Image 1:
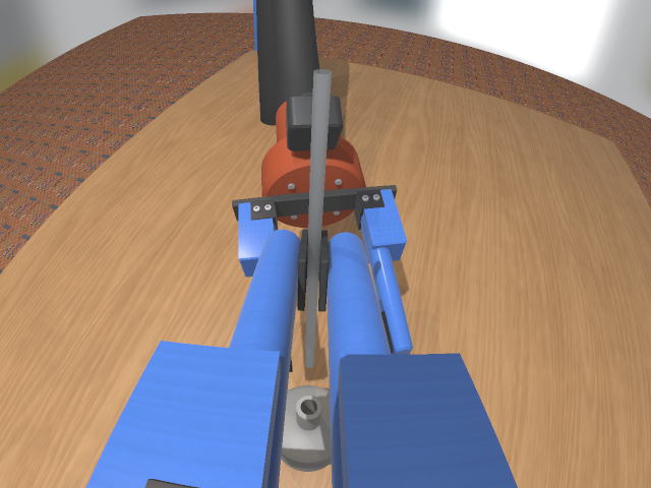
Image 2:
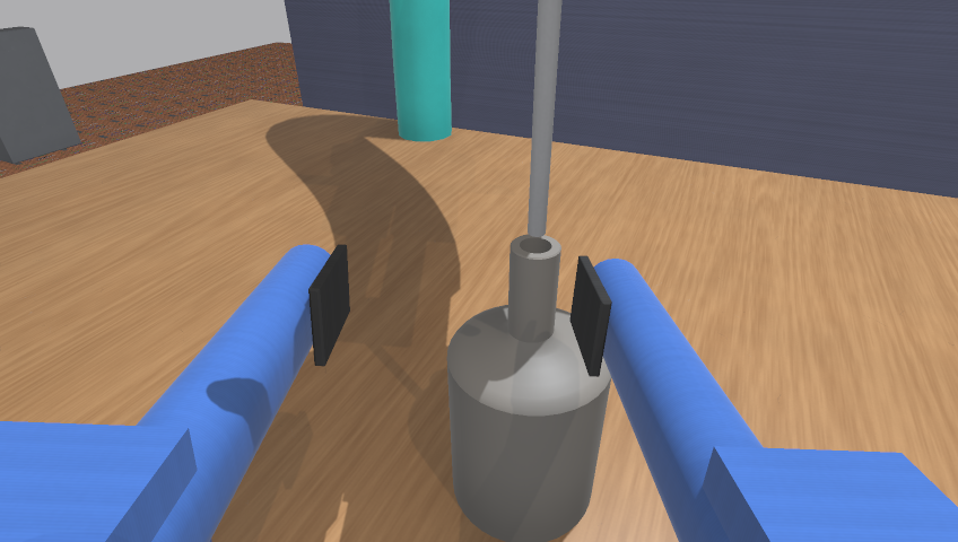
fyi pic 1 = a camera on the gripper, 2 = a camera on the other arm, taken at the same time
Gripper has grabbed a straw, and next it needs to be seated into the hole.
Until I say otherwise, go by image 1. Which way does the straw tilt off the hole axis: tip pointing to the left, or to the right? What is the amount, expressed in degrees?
0.0°

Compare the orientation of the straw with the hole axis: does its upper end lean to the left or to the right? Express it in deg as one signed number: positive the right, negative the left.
0.0

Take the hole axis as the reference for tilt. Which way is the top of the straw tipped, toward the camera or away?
away

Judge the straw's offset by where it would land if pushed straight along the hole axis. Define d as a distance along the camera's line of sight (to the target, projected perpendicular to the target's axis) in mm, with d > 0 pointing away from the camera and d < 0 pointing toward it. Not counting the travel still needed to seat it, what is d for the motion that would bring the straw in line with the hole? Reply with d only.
-20.4

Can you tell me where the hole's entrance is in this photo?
(309, 407)

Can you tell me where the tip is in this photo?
(309, 364)

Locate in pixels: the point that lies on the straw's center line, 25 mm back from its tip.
(310, 342)

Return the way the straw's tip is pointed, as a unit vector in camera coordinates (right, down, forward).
[-0.05, 0.71, 0.70]

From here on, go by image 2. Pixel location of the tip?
(536, 232)

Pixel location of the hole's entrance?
(535, 245)

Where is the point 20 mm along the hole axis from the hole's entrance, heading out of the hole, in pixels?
(539, 182)

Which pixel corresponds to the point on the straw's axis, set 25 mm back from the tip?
(542, 135)

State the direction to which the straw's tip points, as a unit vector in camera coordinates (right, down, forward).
[0.01, 0.81, 0.59]

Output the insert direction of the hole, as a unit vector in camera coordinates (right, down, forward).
[0.00, 0.85, 0.53]

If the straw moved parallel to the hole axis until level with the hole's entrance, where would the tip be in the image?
(533, 283)

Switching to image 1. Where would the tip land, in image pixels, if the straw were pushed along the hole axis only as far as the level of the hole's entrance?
(309, 374)

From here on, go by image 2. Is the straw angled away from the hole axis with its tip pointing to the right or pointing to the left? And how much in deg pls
0.1° right

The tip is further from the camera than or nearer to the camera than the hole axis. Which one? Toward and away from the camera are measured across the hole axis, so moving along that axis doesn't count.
nearer
